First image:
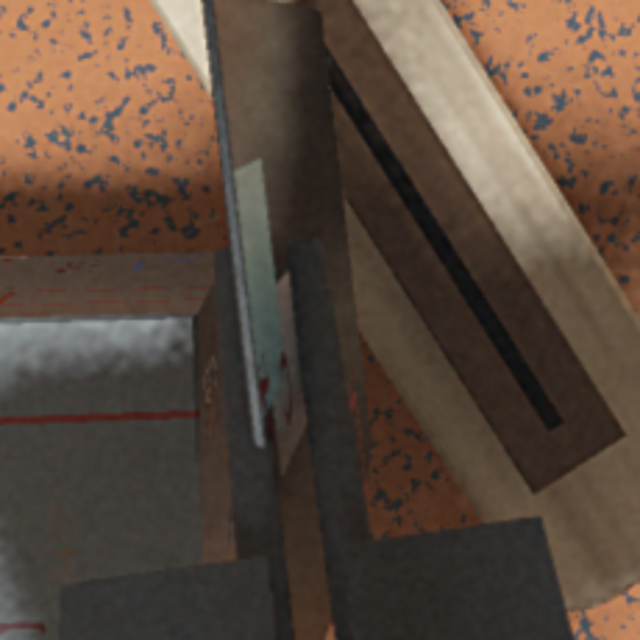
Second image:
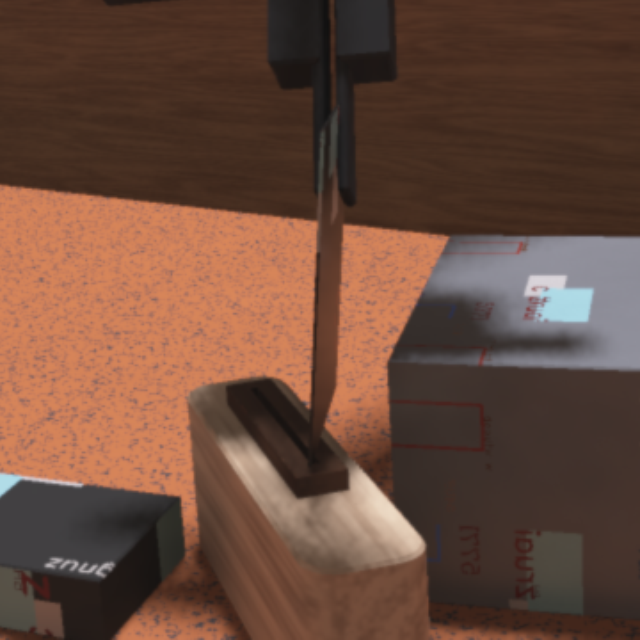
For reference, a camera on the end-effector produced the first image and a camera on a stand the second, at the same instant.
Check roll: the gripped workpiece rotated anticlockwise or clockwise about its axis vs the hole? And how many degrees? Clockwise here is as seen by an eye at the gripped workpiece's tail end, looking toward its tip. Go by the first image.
26° clockwise

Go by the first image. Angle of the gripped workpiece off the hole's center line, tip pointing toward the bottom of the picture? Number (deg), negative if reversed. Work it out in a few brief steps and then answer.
Tip at [343, 234]
50 mm back along its center line: [301, 292]
If it were straight, that would be at [352, 282]
The difference has a component of 10.3 px toward the bottom of the picture
At about 10.87 px/mm, that's 10.3 / 10.87 = 0.9 mm
Its tail end leans asin(0.9 / 50) = 1° that way, so its tip points toward the top of the picture
Answer: -1

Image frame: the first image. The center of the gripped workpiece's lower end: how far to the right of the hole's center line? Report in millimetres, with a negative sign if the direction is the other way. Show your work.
Tip at [343, 234], hole at [436, 237]
Gap along the axis ≈ 0.4 mm
Pushed straight in, it lands at [343, 234]
Its miss has a component of 92.5 px to the left
Scale that way ≈ 8.25 px/mm
Offset = 92.5 / 8.25 = 11.2 mm
Answer: -11.2

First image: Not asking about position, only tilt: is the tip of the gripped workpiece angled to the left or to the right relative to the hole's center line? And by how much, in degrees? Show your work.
Tip at [343, 234]
50 mm back along its center line: [301, 292]
If it were straight, that would be at [352, 282]
The difference has a component of 50.3 px to the left
At about 10.93 px/mm, that's 50.3 / 10.93 = 4.6 mm
Its tail end leans asin(4.6 / 50) = 5° that way, so its tip points to the right
Answer: 5° right
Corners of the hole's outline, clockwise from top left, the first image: [306, 49], [322, 39], [564, 421], [548, 432]
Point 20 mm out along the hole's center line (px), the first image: [448, 253]
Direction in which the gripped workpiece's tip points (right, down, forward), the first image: [0.02, -0.04, 1.00]
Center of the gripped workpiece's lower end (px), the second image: [322, 424]
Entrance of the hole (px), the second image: [282, 423]
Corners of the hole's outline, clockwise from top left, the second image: [250, 388], [257, 387], [319, 462], [310, 464]
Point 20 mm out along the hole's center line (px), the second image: [277, 353]
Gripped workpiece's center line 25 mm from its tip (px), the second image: [326, 336]
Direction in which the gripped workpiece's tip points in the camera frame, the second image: [-0.01, 0.96, 0.27]
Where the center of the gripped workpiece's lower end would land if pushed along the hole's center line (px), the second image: [323, 426]
